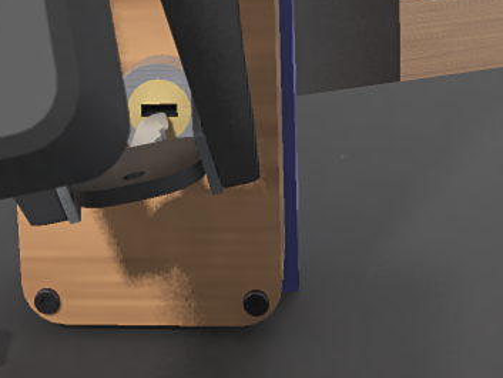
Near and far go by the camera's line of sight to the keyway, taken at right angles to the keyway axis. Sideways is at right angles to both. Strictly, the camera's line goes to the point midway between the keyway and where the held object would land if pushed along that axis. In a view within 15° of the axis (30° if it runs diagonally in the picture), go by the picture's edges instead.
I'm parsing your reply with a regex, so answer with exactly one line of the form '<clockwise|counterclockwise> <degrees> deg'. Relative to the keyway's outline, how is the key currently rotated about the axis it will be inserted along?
counterclockwise 12 deg
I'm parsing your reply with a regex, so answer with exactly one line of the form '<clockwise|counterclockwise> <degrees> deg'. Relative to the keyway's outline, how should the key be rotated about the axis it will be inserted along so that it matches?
clockwise 12 deg
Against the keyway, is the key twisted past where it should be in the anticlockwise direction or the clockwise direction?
anticlockwise
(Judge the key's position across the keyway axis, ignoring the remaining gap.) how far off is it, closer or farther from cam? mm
farther, 1.5 mm
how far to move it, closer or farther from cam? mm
closer, 1.5 mm
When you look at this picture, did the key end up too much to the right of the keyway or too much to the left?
right
